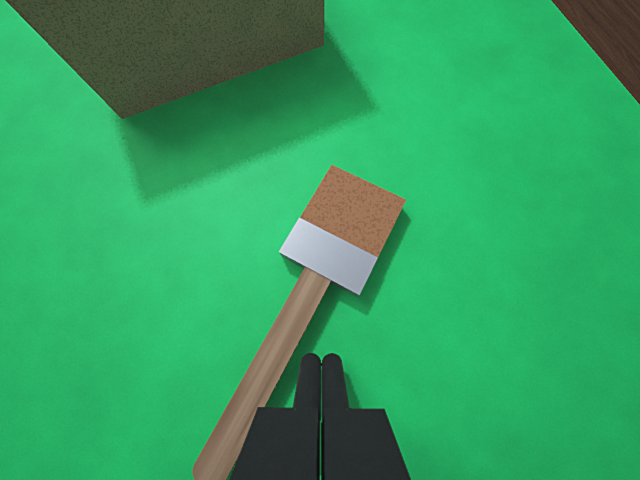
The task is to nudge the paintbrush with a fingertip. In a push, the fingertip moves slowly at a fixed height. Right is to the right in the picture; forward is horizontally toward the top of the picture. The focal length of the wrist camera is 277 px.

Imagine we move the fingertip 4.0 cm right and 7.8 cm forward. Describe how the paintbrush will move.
It slides, and turns counterclockwise by about 25° (seen from above).
